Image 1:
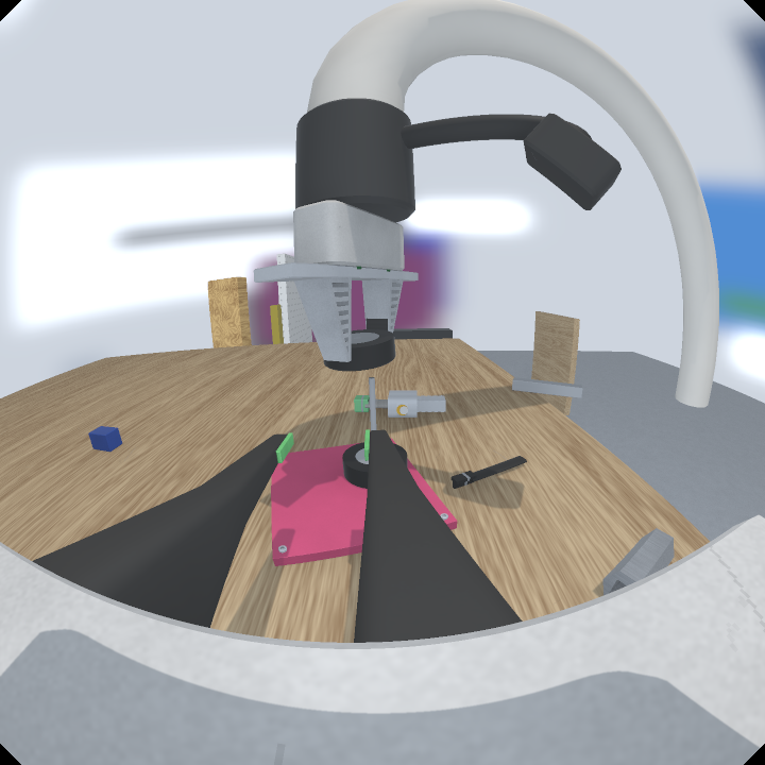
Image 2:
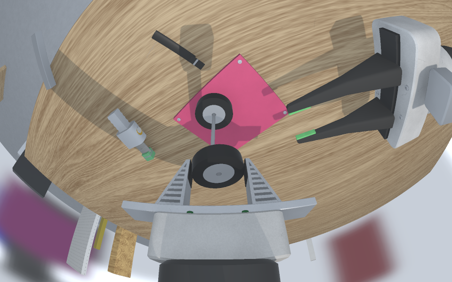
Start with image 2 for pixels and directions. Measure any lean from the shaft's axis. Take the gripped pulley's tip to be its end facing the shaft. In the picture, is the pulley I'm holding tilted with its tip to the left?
Yes
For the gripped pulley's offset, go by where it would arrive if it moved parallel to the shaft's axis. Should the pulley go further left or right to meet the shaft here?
left
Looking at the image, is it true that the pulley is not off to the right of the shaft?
No
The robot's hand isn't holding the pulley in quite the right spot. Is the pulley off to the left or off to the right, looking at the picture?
It's off to the right.
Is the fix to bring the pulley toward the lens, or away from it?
Toward the lens, 5.3 mm.
